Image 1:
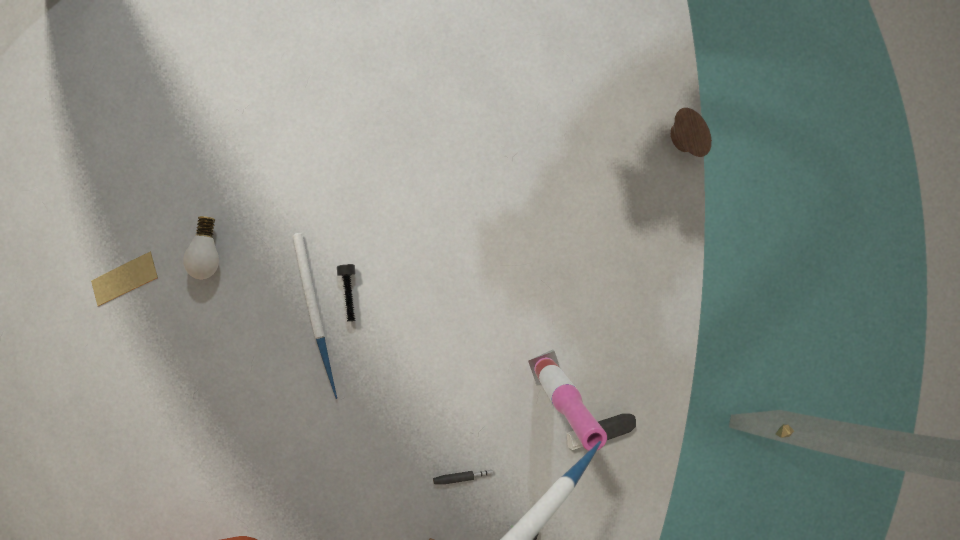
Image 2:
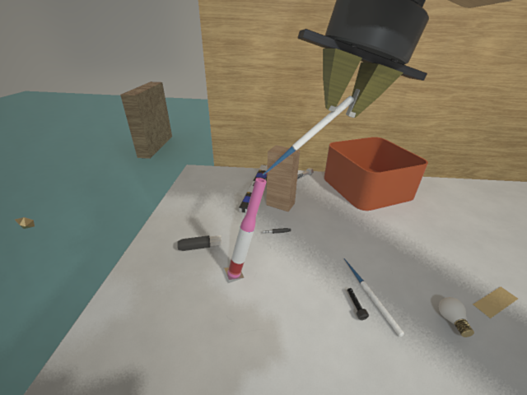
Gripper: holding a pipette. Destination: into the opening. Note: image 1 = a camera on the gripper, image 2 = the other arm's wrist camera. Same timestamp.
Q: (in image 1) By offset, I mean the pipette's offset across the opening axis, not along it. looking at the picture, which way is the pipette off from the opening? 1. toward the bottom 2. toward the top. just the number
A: 2

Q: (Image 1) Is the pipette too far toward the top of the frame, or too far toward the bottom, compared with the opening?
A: Too far toward the top

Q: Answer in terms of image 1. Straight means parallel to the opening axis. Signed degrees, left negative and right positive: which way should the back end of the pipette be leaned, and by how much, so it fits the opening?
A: +32°

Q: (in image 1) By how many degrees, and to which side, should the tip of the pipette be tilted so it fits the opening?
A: 32° to the left
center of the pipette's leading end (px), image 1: [600, 442]
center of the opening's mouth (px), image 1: [594, 440]
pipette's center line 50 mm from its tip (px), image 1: [553, 499]
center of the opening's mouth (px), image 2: [261, 180]
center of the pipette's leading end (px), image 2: [262, 175]
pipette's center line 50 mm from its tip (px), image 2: [303, 140]
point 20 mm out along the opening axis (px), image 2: [266, 161]
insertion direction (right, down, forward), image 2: [-0.28, 0.86, 0.43]
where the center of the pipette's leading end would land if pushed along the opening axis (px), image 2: [261, 181]
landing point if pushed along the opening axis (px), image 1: [595, 435]
